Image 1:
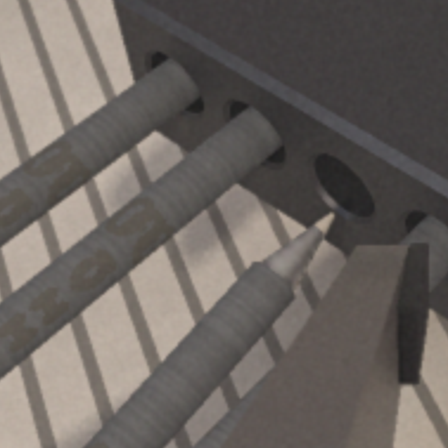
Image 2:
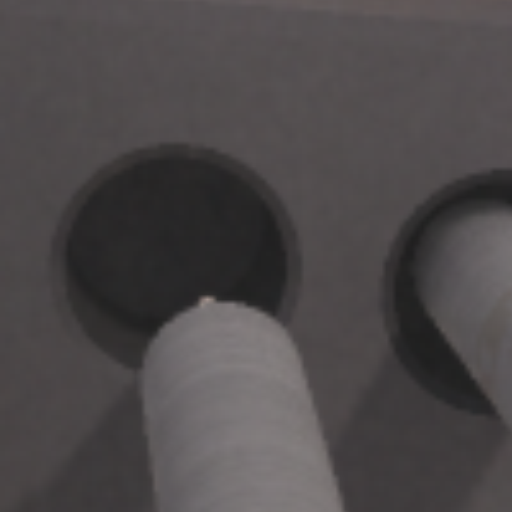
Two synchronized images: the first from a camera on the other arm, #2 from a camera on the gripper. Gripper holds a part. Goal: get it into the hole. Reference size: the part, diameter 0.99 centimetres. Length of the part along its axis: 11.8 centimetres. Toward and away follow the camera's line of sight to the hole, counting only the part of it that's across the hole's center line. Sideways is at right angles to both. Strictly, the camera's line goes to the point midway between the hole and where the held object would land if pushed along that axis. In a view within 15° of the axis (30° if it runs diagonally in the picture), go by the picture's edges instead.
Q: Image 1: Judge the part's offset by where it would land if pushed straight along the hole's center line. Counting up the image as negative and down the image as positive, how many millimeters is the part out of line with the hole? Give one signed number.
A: +2.5 mm
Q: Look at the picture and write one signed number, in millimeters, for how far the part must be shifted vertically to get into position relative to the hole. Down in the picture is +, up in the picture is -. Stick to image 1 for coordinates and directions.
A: -2.5 mm
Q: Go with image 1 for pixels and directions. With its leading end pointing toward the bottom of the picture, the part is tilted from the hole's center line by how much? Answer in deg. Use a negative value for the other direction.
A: -5
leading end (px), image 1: [332, 215]
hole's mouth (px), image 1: [341, 189]
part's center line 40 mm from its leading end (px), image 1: [181, 383]
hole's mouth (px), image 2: [175, 270]
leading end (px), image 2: [206, 306]
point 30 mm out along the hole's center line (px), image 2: [191, 337]
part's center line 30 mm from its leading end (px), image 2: [236, 450]
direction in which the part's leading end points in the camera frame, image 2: [-0.11, -0.33, 0.94]
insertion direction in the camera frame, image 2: [-0.09, -0.20, 0.98]
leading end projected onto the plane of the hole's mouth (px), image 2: [203, 296]
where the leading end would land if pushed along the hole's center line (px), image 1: [349, 199]
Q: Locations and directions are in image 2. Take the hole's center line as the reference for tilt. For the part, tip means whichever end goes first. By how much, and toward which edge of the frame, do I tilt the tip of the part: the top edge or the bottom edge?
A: 8° toward the bottom edge
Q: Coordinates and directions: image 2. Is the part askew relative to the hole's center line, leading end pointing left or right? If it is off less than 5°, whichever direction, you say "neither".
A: neither
